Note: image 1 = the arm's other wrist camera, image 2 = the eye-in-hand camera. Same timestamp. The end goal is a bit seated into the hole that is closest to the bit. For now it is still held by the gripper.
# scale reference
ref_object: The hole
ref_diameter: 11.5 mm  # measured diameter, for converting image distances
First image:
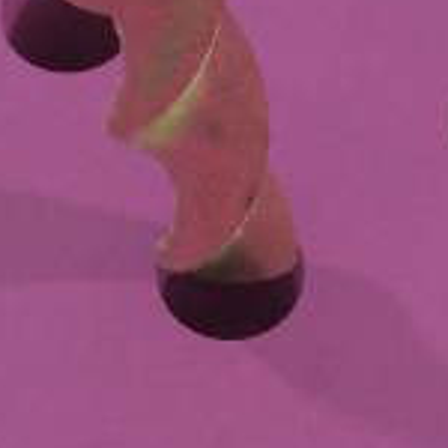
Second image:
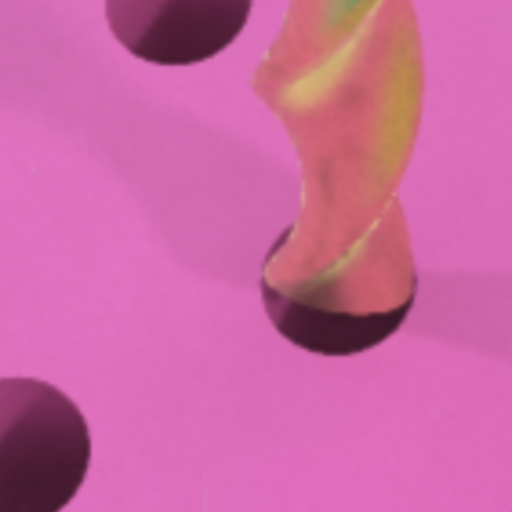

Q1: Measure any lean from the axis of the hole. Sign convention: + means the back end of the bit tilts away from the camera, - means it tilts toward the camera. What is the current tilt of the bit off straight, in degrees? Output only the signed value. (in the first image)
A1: -5
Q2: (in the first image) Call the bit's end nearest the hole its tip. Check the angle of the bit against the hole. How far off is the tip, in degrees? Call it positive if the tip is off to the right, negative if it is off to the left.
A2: +5°
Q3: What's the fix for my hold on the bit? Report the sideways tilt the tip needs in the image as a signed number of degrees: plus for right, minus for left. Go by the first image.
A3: -5°
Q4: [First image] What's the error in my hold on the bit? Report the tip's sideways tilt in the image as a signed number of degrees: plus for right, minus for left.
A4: 5°
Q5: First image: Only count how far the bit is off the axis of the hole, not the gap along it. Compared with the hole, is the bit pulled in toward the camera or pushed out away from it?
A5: Pushed out
